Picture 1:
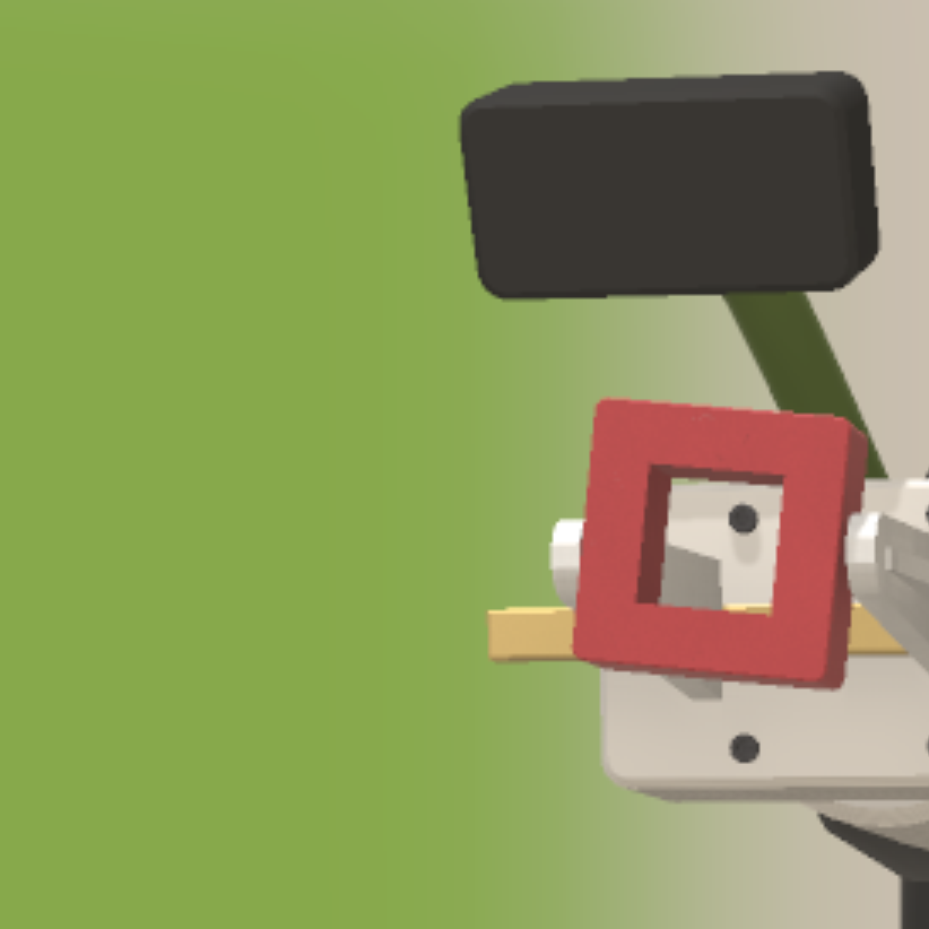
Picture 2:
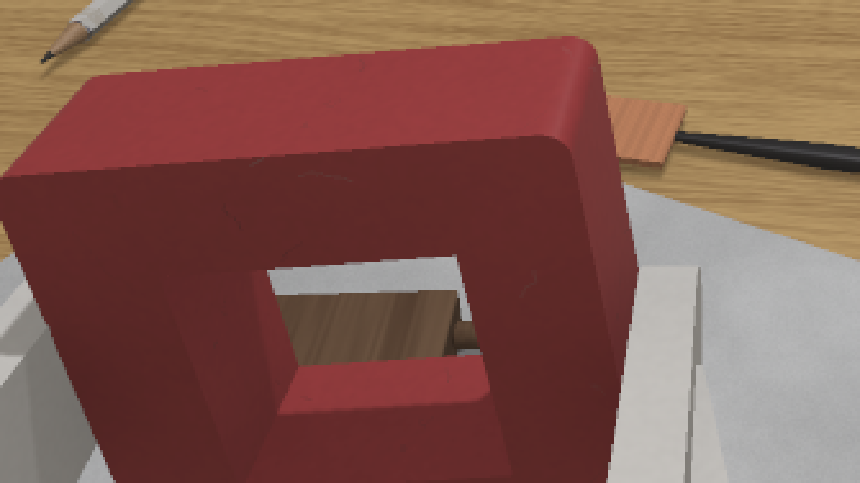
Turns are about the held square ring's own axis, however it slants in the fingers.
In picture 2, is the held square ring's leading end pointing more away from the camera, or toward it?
Away
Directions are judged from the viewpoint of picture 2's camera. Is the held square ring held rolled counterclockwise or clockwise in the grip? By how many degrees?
Counterclockwise, 6.2°
